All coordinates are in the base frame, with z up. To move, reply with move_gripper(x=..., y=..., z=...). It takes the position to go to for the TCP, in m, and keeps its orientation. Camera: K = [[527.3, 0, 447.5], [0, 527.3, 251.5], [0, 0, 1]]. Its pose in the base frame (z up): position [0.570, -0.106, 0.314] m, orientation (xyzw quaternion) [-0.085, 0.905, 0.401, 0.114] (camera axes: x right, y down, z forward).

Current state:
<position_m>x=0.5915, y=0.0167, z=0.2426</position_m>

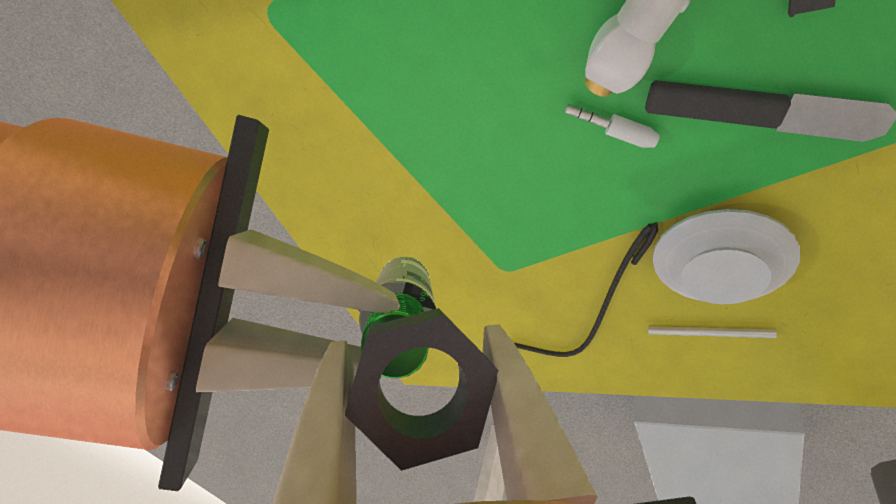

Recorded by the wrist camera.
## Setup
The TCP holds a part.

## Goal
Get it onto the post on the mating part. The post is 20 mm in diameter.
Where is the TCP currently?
x=0.5915, y=0.0167, z=0.2426
